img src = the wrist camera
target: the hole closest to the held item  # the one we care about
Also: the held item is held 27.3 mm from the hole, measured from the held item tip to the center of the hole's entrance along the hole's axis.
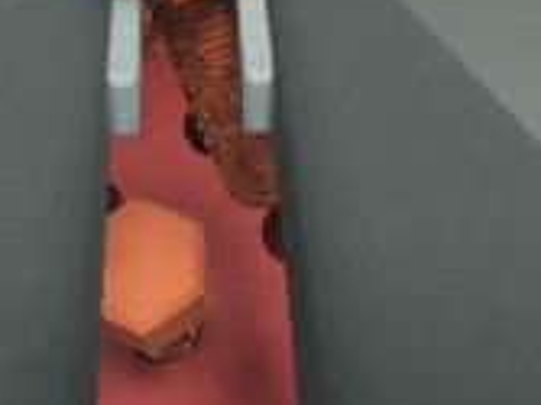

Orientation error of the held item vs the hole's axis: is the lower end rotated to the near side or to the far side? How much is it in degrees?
near side, 3°
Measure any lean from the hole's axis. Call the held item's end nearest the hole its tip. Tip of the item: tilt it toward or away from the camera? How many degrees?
Away, 3°
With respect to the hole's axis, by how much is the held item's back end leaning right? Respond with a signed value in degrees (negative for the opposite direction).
-5
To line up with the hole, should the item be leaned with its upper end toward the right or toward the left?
Its upper end should be leaned toward the right.
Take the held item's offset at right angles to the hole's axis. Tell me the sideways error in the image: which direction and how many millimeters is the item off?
Left, 3 mm
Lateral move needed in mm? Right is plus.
3 mm
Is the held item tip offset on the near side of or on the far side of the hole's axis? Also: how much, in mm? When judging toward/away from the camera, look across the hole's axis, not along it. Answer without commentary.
near side, 5 mm
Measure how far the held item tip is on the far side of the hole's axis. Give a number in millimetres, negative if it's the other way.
-5
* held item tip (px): (262, 173)
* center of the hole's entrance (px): (298, 230)
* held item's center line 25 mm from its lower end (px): (212, 35)
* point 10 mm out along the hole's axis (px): (294, 195)
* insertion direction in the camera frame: [0.07, 0.55, 0.83]
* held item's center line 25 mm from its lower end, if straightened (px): (242, 46)
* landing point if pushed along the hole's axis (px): (278, 273)
